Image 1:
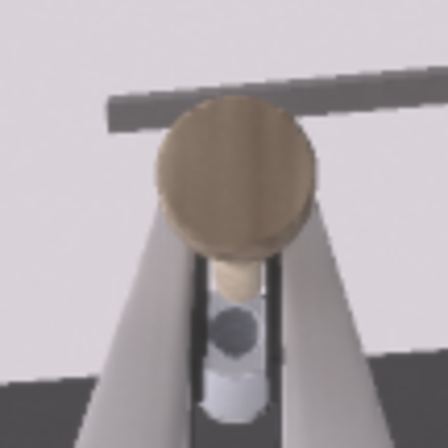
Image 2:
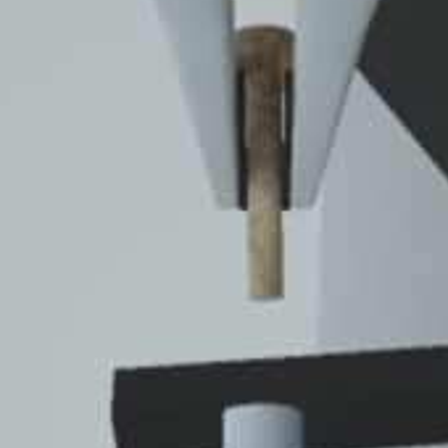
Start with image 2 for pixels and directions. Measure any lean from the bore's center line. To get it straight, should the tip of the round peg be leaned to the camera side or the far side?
Lean it 7.5° to the camera side.

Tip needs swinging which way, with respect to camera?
Toward the camera.

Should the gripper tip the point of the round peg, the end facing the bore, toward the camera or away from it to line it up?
Toward the camera
